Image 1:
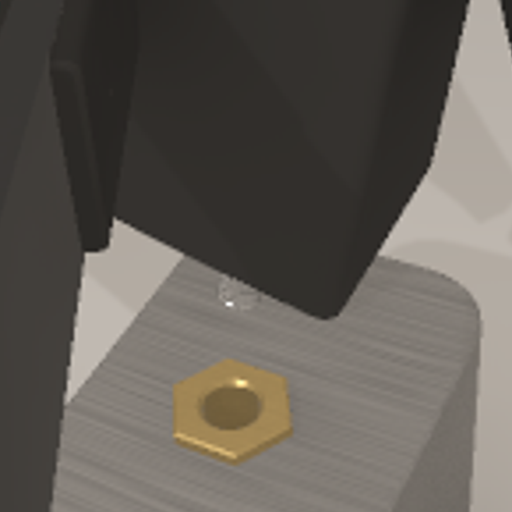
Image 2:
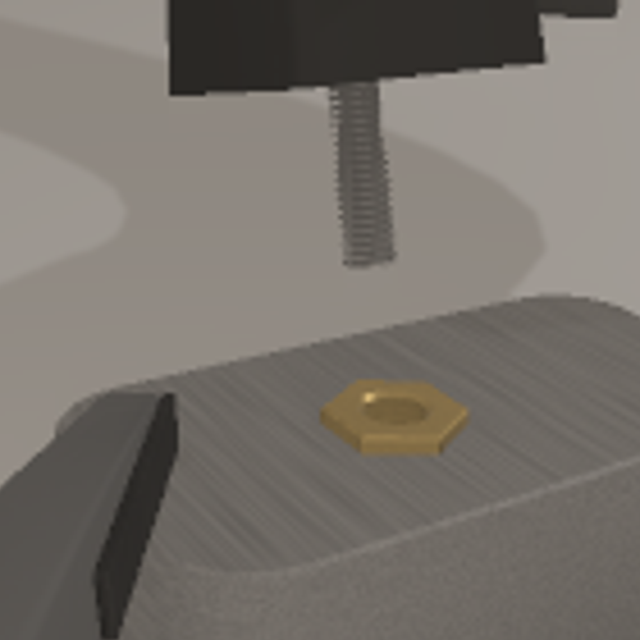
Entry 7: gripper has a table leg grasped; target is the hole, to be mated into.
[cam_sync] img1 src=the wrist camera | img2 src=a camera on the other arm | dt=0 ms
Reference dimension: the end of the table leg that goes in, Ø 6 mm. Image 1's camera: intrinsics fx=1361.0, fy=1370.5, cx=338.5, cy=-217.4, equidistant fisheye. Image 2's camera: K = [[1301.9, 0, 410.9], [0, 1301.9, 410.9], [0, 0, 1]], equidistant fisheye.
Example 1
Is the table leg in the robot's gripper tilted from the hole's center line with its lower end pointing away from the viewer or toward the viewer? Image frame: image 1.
away

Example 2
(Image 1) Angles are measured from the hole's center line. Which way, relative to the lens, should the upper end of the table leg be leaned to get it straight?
Away from the lens

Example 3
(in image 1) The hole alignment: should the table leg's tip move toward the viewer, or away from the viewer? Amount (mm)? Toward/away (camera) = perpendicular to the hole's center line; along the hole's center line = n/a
toward, 2.7 mm
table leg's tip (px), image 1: (240, 292)
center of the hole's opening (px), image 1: (230, 404)
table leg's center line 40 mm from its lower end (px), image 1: (296, 41)
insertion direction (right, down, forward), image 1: [0.03, 0.91, 0.41]
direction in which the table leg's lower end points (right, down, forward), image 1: [-0.19, 0.86, 0.47]
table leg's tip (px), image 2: (370, 264)
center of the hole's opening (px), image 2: (395, 406)
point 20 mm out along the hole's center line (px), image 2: (405, 239)
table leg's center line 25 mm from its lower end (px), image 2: (348, 30)
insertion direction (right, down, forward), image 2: [-0.06, 0.89, 0.44]
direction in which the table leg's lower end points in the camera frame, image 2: [0.09, 0.95, 0.28]
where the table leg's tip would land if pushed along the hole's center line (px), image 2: (363, 410)
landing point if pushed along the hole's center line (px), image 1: (250, 386)
